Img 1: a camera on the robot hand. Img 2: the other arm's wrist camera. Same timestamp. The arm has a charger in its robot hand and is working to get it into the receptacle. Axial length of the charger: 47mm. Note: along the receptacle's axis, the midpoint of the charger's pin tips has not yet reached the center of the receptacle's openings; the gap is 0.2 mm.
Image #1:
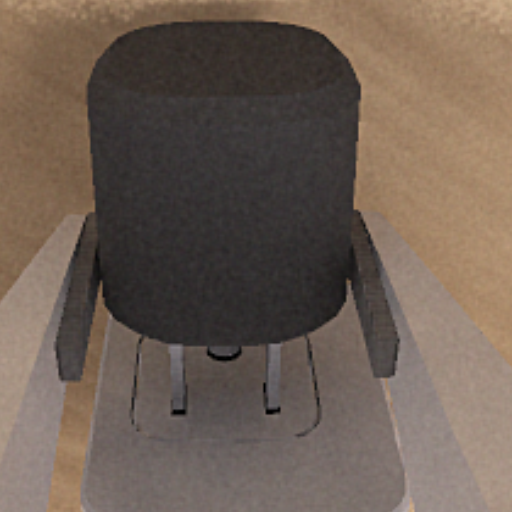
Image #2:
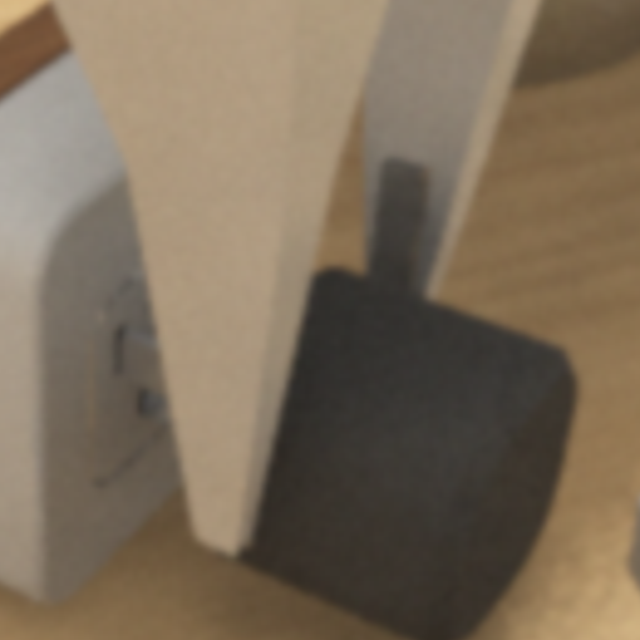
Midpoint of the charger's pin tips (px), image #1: x=224, y=373
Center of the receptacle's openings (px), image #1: x=224, y=375
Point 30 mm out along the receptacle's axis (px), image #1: x=223, y=185
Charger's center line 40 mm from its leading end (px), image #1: x=223, y=109
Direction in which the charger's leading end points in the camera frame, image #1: [0.01, 0.89, 0.46]
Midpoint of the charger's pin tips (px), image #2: x=151, y=359
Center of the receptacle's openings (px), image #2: x=150, y=357
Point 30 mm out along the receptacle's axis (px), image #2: x=375, y=450
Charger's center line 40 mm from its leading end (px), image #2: x=457, y=485
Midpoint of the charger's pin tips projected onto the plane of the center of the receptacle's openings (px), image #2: x=150, y=358
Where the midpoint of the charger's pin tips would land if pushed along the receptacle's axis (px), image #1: x=224, y=374
